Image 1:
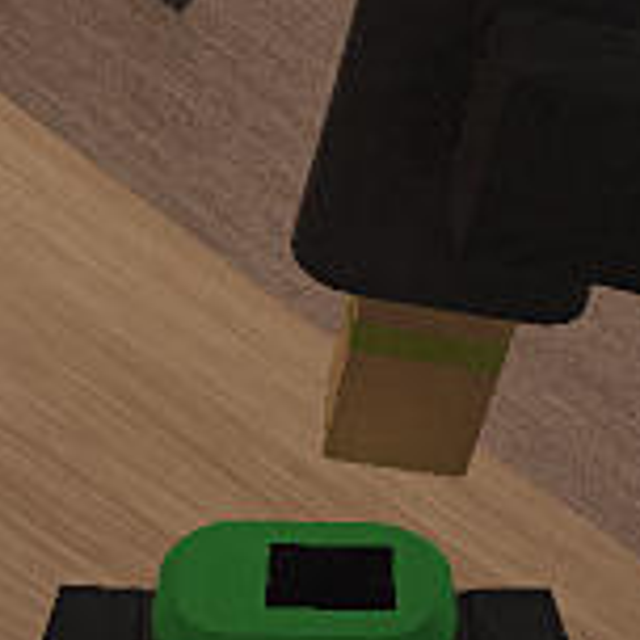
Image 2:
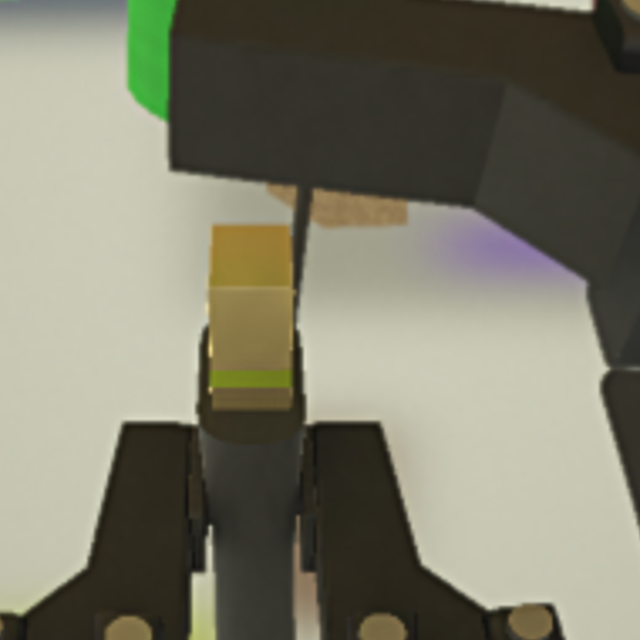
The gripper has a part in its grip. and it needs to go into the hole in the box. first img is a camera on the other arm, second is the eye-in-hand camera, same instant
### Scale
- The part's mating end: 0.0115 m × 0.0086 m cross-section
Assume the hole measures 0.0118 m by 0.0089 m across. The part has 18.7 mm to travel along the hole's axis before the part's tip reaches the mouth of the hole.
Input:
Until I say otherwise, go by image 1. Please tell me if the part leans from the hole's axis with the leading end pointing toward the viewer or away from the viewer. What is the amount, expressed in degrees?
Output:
5° away
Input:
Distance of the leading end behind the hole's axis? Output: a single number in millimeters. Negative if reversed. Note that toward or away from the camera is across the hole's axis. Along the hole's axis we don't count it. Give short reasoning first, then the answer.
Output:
Image 1: leading end at (392, 434), hole at (330, 576)
Image 2: leading end at (250, 253), hole at (238, 74)
Let g be the gap along the axis, d the offset away from image 1's camera, and s the offset to the right in image 1
s ≈ 4.9 mm
In image 1 it looks 11.6 mm out along the axis: 0.73 g + 0.68 d - 0.02 s = 11.6
In image 2 it looks 3.3 mm across the axis (right is positive): -1.0 d + 0.07 s = 3.3
Solving: g = 18.8 mm, d = -3.0 mm
Answer: -3.0
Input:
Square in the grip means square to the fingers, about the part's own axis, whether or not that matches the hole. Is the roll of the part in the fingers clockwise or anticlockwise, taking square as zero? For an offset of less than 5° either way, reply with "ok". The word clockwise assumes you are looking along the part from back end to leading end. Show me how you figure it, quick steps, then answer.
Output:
Across its leading end, its midline runs from (326, 424) to (457, 444)
Square in the fingers, that would run from (326, 424) to (457, 444)
So it's rolled about 0°
Answer: ok
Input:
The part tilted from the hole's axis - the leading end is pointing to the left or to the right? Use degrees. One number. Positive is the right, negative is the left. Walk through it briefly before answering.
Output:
Leading end at (392, 434)
30 mm back along its center line: (485, 104)
If it were straight, that would be at (412, 81)
The difference has a component of 72.0 px to the right
At about 14.59 px/mm, that's 72.0 / 14.59 = 4.9 mm
Its back end leans asin(4.9 / 30) = 9° that way, so its leading end points to the left
Answer: -9
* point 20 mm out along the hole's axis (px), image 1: (334, 398)
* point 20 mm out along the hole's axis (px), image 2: (221, 228)
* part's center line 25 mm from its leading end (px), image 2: (251, 421)
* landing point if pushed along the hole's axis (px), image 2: (270, 108)
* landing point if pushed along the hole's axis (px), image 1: (383, 600)
